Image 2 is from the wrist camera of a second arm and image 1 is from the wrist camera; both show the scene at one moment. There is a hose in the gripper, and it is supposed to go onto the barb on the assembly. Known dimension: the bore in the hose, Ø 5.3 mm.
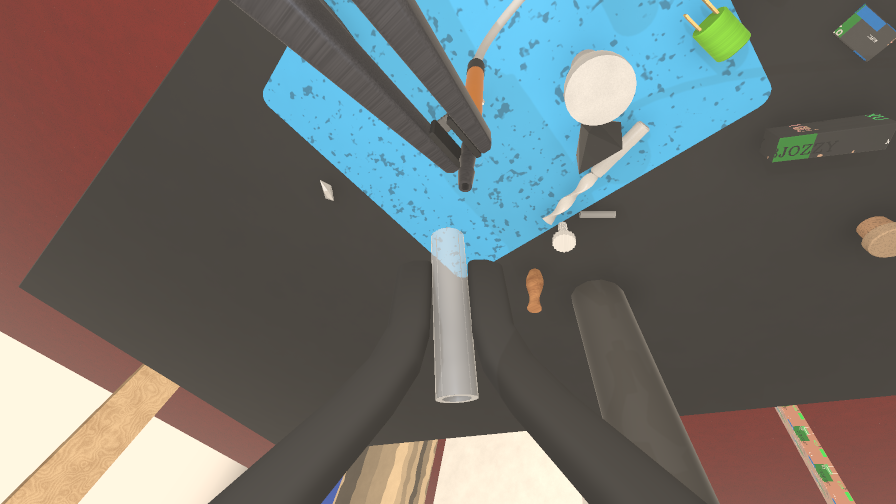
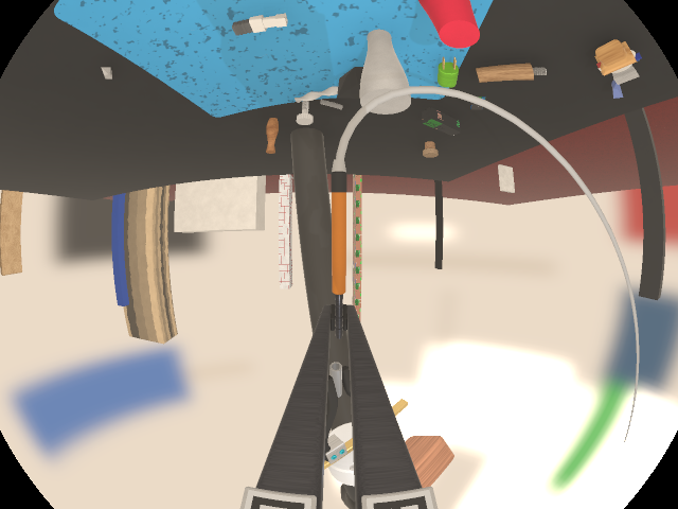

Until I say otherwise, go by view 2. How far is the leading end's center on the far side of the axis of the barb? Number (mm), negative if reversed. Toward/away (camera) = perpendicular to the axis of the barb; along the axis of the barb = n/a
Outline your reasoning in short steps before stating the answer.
View 2: leading end at [336, 366], barb at [338, 337]
View 1: leading end at [447, 236], barb at [465, 186]
Let g be the gap along the axis, d the offset away from view 2's camera, and s the offset to the right in view 2
s ≈ -1.9 mm
In view 2 it looks 18.8 mm out along the axis: 0.83 g - 0.56 d = 18.8
In view 1 it looks 11.8 mm out along the axis: 0.59 g + 0.61 d - 0.53 s = 11.8
Solving: g = 20.9 mm, d = -2.6 mm
=> -2.6
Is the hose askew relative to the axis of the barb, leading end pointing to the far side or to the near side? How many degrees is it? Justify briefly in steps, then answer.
Leading end at [336, 366]
30 mm back along its center line: [336, 390]
If it were straight, that would be at [336, 397]
The difference has a component of 6.6 px to the far side
At about 1.0 px/mm, that's 6.6 / 1.0 = 6.6 mm
Its rear end leans asin(6.6 / 30) = 13° that way, so its leading end points to the near side
=> 13 degrees to the near side
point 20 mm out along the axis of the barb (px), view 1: [460, 237]
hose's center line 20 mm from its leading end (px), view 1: [452, 317]
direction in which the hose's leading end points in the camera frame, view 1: [-0.05, -0.83, 0.55]
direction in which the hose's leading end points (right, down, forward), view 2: [0.00, -0.89, -0.45]
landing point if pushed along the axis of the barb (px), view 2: [335, 339]
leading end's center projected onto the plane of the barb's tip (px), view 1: [454, 183]
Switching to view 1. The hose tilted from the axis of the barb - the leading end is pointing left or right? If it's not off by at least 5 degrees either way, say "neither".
left
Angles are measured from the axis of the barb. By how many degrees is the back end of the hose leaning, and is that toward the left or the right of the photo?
9°, toward the right.
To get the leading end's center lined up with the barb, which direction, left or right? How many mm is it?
3.1 mm right
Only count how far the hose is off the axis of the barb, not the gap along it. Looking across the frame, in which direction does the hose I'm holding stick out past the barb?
To the left.
